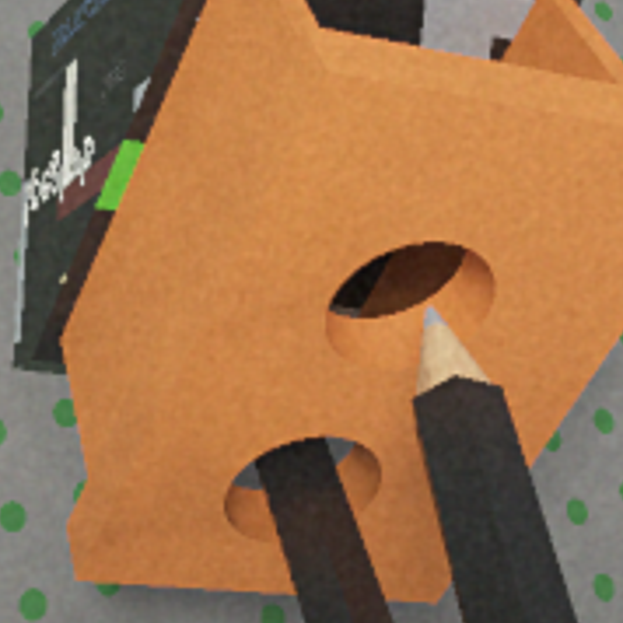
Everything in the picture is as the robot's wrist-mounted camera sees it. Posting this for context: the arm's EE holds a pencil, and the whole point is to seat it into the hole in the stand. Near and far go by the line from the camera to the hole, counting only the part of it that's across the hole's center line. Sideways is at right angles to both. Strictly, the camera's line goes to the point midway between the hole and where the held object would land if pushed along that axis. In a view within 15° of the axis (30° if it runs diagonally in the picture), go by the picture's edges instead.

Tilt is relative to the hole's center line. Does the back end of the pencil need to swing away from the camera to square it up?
Yes
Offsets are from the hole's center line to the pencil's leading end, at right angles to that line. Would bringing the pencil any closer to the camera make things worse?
Yes
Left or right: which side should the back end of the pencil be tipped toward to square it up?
Right
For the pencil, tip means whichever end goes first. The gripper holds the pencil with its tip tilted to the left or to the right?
The tip is tilted to the right.
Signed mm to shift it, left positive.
1.5 mm
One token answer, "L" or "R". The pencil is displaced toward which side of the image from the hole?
R
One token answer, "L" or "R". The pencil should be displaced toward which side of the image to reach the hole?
L
